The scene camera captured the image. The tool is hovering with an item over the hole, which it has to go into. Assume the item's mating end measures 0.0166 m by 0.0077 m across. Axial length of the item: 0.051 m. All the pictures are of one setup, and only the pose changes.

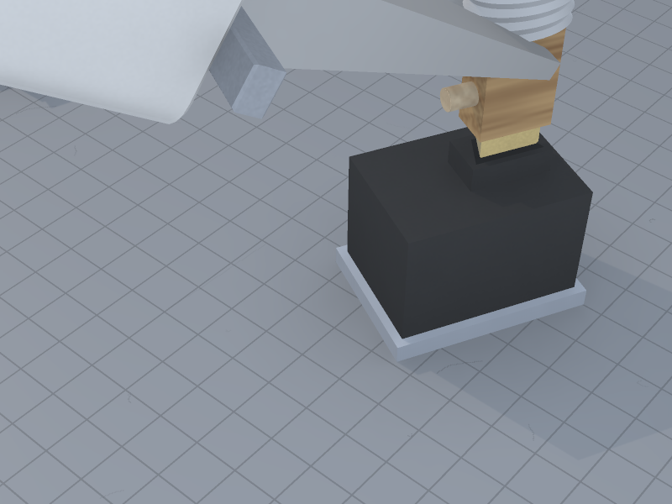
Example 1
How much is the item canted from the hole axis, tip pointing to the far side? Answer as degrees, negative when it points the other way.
0
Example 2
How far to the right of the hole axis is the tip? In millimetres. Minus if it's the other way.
0.0
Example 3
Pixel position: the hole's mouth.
[501, 144]
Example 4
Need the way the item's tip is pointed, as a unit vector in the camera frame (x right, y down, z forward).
[-0.01, 0.73, 0.68]

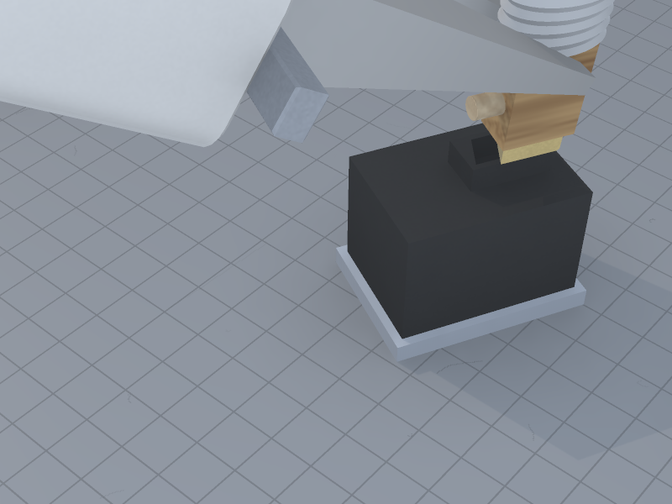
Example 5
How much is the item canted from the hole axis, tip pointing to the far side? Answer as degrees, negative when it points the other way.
5
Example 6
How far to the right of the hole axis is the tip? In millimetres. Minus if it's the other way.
5.3
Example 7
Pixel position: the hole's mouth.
[501, 144]
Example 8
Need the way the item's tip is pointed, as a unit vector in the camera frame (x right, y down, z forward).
[-0.07, 0.67, 0.74]

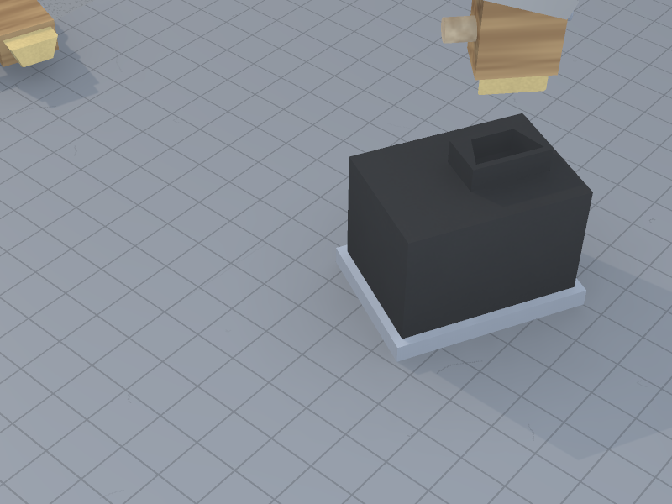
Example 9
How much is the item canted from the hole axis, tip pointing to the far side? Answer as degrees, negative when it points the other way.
7
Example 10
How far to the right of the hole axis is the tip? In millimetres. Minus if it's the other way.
-0.1
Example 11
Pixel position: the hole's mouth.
[501, 144]
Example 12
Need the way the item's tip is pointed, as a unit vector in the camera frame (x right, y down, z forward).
[0.00, 0.64, 0.77]

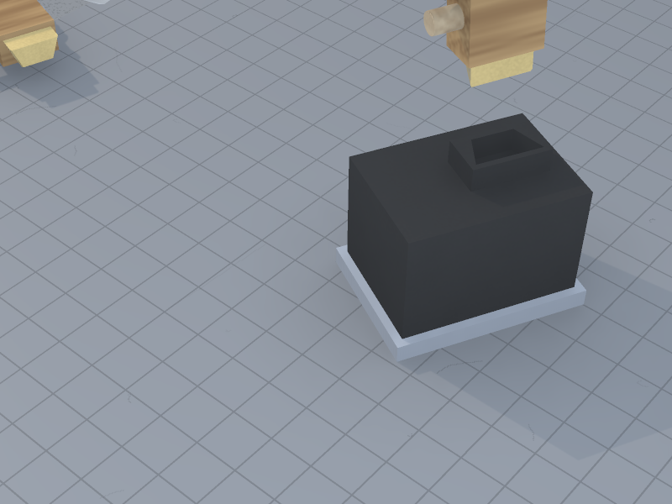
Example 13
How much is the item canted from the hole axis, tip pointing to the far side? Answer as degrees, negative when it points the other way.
-2
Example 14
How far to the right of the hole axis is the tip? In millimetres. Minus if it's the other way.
-4.0
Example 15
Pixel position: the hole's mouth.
[501, 144]
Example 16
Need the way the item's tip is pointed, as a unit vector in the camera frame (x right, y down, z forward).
[0.05, 0.76, 0.65]

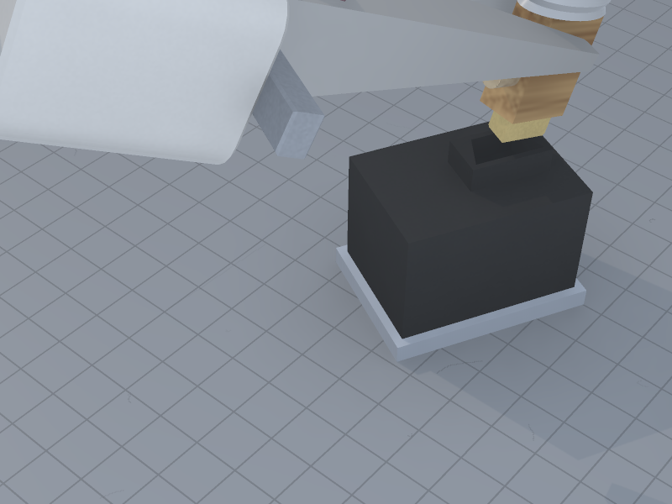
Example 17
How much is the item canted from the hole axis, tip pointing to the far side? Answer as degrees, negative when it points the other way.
-12
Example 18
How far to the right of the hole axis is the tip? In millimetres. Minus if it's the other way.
2.3
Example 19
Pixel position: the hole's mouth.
[501, 144]
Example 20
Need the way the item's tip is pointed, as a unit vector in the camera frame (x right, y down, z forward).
[-0.27, 0.81, 0.52]
